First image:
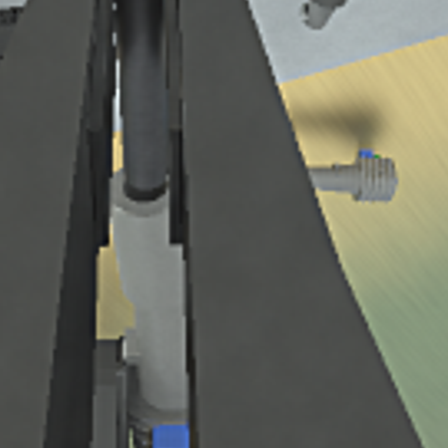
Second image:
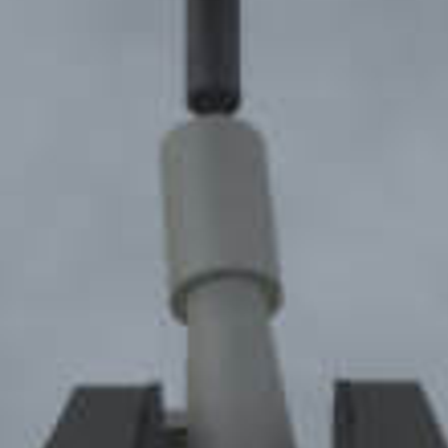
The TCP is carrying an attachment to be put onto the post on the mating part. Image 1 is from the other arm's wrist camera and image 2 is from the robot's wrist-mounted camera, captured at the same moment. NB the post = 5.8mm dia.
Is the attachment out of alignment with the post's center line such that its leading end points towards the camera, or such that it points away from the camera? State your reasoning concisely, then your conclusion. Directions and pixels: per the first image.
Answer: Leading end at (145, 185)
50 mm back along its center line: (178, 412)
If it were straight, that would be at (153, 377)
The difference has a component of 38.3 px towards the camera
At about 5.61 px/mm, that's 38.3 / 5.61 = 6.8 mm
Its tail end leans asin(6.8 / 50) = 8° that way, so its leading end points away from the camera
Answer: away
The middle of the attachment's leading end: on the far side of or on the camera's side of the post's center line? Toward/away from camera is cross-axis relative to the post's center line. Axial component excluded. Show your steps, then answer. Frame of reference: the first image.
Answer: The first image: leading end at (145, 185), post at (145, 172)
The second image: leading end at (212, 149), post at (213, 103)
Let g be the gap along the axis, d the offset away from the first image's camera, and s the offset to the right in the first image
s ≈ -0.1 mm
In the first image it looks 1.8 mm out along the axis: 0.63 g - 0.78 d = 1.8
In the second image it looks 4.6 mm out along the axis: 0.83 g + 0.56 d - 0.01 s = 4.6
Solving: g = 4.6 mm, d = 1.4 mm
Answer: far side
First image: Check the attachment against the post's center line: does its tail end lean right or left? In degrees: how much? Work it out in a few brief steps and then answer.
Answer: Leading end at (145, 185)
50 mm back along its center line: (178, 412)
If it were straight, that would be at (153, 377)
The difference has a component of 23.7 px right
At about 6.24 px/mm, that's 23.7 / 6.24 = 3.8 mm
Its tail end leans asin(3.8 / 50) = 4° that way, so its leading end points left
Answer: right, 4 degrees
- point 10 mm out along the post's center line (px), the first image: (147, 218)
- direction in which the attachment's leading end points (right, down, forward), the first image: [-0.09, -0.78, -0.62]
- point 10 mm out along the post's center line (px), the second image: (212, 188)
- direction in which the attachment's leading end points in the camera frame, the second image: [-0.09, -0.88, 0.46]
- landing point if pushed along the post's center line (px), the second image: (212, 111)
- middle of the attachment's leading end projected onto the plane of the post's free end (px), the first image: (145, 163)
